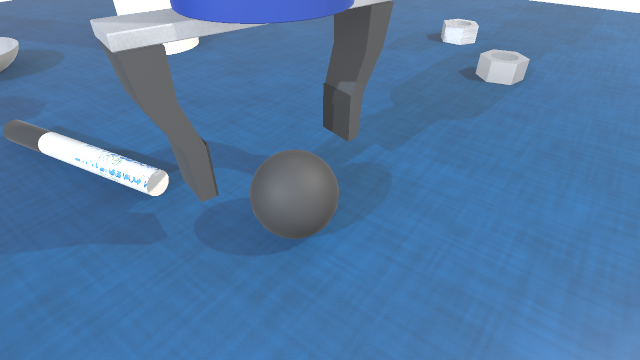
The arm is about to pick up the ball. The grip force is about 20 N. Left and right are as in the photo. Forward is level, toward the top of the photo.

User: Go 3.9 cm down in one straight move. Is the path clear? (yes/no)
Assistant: no
